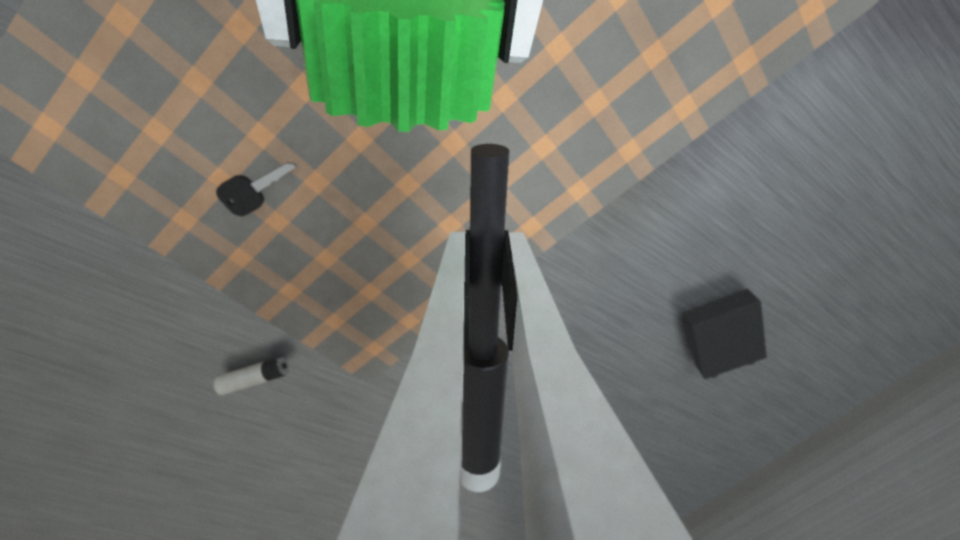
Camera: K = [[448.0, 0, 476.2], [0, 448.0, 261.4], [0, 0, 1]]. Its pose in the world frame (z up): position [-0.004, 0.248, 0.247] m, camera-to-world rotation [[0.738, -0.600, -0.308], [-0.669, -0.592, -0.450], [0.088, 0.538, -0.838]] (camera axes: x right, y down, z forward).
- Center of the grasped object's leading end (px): x=402, y=90
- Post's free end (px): x=490, y=150
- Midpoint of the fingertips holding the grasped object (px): x=402, y=48
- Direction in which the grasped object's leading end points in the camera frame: [-0.11, 0.75, 0.66]
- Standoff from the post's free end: 12.2 mm
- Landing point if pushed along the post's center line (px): x=406, y=147
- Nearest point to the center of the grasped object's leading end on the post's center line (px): x=492, y=93
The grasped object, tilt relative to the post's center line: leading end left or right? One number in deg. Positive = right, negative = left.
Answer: -4.9
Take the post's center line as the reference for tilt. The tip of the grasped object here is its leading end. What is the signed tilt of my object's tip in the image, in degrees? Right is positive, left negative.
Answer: -4.9°
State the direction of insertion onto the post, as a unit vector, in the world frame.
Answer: [-0.68, -0.73, -0.02]
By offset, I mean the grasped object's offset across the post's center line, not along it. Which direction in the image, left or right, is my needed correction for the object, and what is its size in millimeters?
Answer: Right, 18.8 mm
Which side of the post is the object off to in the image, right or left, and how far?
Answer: Left, 18.8 mm
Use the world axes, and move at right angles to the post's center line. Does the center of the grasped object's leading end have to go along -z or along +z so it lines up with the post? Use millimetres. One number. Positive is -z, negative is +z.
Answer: -2.6
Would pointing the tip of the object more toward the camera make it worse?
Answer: No
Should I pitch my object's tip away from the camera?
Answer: No.
